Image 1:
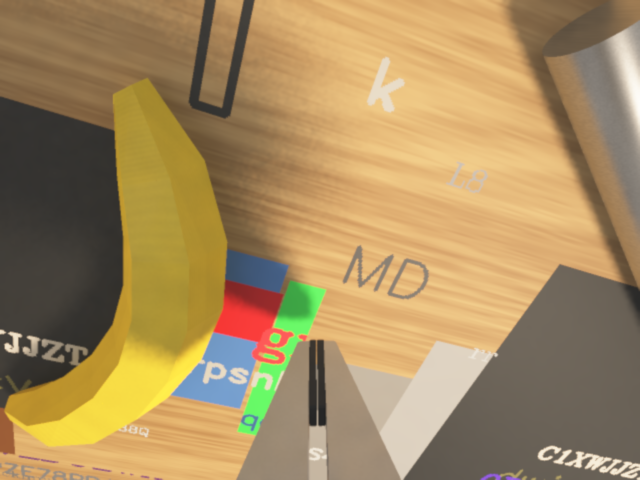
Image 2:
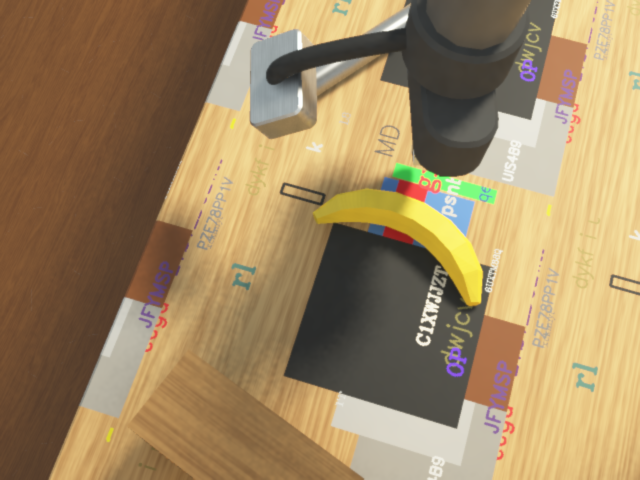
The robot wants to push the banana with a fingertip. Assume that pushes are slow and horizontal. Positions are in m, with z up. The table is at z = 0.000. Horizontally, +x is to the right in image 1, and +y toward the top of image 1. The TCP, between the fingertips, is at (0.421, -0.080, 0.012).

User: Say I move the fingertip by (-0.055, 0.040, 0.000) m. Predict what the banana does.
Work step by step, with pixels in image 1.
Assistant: The push goes from (316, 348) to (122, 244).
In image 1, it goes mostly left.
The center of mass is at (134, 330).
The push's line passes above the center of mass.
Pushing left, above the center of mass, turns it counterclockwise.
Answer: It slides, and turns counterclockwise by about 30° (seen from above).
